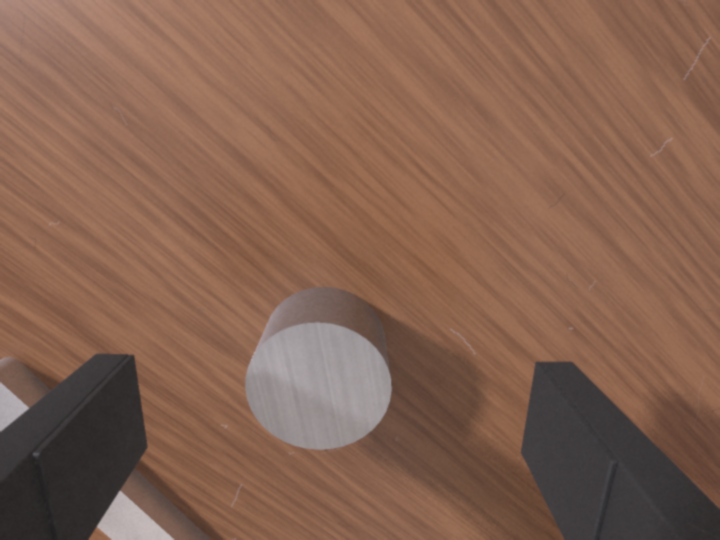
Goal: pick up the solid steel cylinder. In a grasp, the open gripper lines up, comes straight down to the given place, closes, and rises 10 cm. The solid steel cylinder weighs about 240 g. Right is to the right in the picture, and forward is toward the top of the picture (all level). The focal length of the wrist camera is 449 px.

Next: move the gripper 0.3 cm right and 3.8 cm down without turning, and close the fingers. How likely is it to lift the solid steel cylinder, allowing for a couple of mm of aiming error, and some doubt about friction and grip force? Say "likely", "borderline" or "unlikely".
likely

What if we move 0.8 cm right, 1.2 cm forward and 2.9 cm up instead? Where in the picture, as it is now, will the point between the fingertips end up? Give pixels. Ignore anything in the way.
(380, 451)

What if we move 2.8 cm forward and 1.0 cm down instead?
(335, 271)

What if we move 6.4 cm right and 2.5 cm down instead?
(573, 350)
